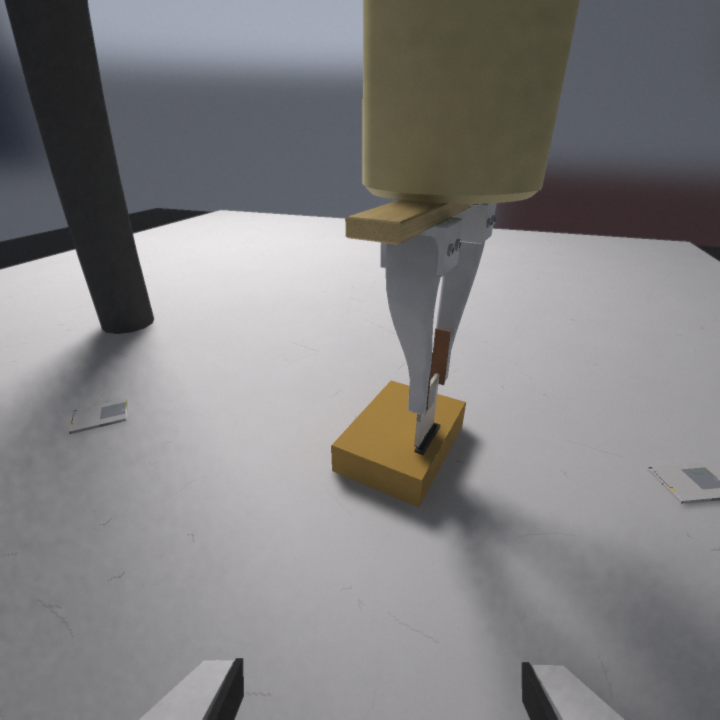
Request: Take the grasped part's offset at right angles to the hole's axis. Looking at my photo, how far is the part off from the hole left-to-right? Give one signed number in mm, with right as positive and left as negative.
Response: -2.1 mm
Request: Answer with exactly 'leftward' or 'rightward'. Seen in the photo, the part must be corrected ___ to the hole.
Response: rightward
